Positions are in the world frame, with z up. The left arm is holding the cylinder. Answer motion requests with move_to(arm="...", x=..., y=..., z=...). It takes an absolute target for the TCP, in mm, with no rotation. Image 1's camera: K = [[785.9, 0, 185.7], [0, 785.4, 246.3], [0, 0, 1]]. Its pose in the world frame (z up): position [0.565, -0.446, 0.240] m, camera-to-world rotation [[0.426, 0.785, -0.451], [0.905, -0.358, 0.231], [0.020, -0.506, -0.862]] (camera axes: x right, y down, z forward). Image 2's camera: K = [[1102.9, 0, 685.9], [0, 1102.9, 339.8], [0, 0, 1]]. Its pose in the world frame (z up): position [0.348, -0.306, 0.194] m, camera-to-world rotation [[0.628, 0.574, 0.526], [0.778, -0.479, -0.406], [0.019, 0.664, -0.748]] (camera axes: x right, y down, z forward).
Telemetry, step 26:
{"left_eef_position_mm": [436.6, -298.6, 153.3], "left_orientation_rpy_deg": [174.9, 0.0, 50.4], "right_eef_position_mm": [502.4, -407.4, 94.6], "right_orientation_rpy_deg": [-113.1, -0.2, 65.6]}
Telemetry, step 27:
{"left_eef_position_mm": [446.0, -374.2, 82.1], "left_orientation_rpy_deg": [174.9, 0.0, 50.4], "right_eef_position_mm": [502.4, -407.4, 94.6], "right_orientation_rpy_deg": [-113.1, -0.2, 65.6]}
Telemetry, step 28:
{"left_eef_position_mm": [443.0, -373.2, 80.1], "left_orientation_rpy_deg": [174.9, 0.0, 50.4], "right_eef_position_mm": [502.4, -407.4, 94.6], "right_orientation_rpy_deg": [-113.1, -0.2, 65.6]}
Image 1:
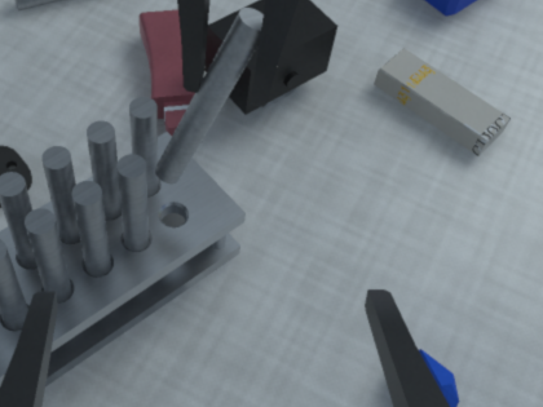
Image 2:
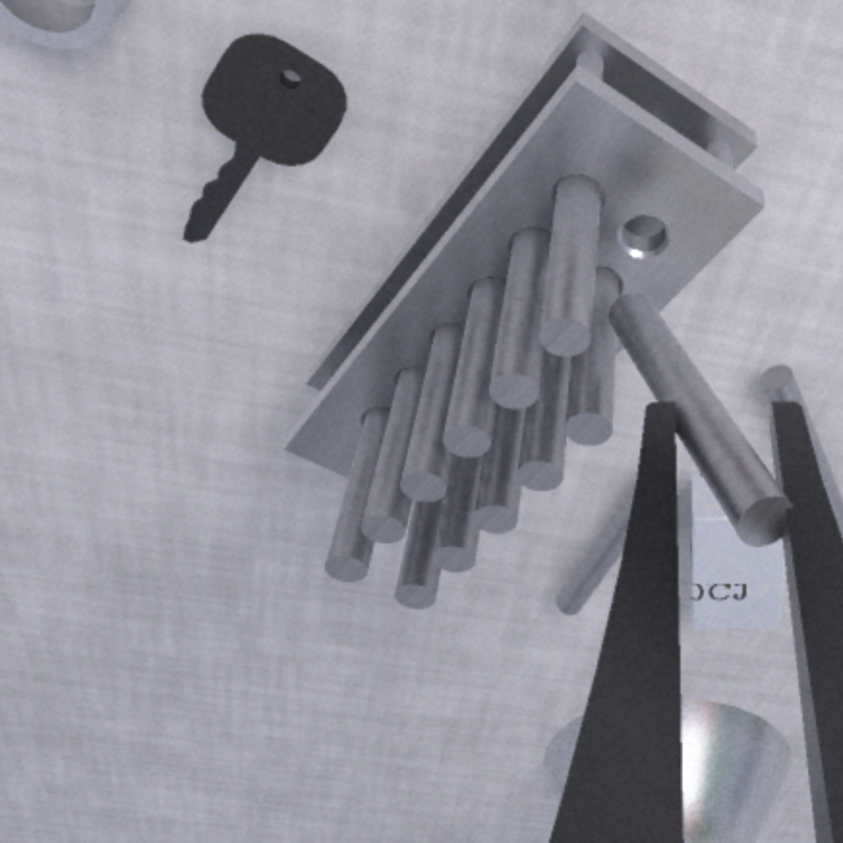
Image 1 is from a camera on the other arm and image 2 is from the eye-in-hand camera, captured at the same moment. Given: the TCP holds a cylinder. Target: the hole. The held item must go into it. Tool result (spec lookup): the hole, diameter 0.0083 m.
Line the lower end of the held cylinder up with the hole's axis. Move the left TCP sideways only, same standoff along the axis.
move_to(arm="left", x=444.2, y=-371.6, z=80.1)
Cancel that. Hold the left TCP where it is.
move_to(arm="left", x=443.0, y=-373.2, z=80.1)
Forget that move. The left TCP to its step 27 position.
move_to(arm="left", x=446.0, y=-374.2, z=82.1)
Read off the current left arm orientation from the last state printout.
[174.9, 0.0, 50.4]
